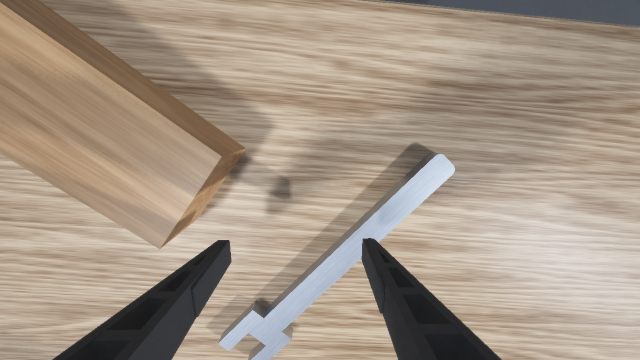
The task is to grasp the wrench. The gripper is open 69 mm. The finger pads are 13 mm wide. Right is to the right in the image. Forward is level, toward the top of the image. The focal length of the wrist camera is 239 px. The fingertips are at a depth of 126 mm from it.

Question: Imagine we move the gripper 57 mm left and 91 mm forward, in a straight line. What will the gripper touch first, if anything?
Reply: The block

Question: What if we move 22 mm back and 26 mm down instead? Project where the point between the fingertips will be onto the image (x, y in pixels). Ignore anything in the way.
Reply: [300, 260]

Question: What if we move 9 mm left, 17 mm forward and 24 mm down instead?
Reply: [283, 204]

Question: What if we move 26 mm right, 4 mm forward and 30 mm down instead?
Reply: [340, 220]

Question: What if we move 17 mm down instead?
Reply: [298, 235]

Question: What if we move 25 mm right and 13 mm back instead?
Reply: [343, 272]

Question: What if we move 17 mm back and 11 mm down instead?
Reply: [298, 266]
